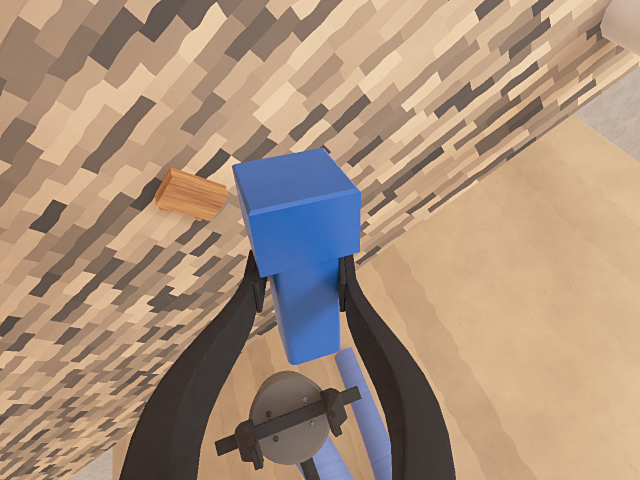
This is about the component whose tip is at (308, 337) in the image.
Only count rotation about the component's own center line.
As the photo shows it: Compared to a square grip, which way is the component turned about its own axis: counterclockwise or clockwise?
Counterclockwise

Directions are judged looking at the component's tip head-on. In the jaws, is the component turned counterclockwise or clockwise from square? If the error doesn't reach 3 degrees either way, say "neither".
Clockwise
